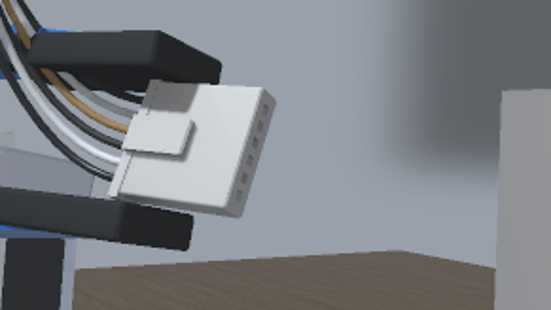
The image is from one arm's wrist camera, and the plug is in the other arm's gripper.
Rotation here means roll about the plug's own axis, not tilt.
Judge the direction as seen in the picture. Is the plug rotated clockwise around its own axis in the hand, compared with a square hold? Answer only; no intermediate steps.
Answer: yes
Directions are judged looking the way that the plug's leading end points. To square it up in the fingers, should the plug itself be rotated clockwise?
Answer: yes
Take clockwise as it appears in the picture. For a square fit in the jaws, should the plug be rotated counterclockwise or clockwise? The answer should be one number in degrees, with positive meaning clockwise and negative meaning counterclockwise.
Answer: -11.7
